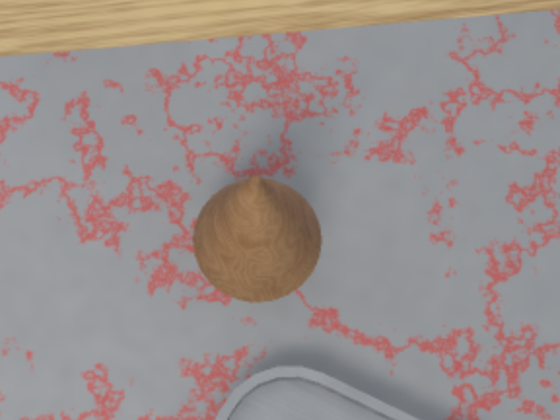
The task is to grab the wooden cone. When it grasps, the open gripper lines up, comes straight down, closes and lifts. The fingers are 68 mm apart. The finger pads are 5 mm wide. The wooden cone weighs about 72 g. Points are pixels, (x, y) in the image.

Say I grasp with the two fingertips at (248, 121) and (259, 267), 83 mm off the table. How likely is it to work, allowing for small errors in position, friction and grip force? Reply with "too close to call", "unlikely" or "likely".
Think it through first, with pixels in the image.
Way in: clear.
The fingers overlap it by 12 mm from their tips.
Width at the pads: 11 mm
Once gripped, the pads press on it about 20° from head-on.
Weight: about 72 g
Center of mass: (256, 225), 1 mm horizontally from the middle of where it's gripped
The pads can hold that.
Answer: likely
